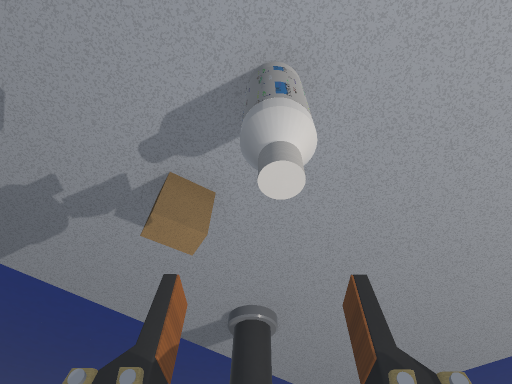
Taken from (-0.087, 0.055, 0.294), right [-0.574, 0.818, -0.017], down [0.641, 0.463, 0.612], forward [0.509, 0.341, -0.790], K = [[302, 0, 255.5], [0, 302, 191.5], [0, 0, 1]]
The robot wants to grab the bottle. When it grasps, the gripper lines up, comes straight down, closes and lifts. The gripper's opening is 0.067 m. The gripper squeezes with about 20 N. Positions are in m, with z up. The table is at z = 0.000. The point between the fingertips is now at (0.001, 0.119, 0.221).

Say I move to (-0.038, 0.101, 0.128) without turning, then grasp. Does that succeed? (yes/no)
no

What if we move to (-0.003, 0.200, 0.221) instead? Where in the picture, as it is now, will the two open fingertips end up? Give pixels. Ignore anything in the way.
(331, 343) and (468, 344)

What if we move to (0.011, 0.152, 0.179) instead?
(242, 255) and (359, 255)

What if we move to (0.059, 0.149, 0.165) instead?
(200, 275) and (297, 275)
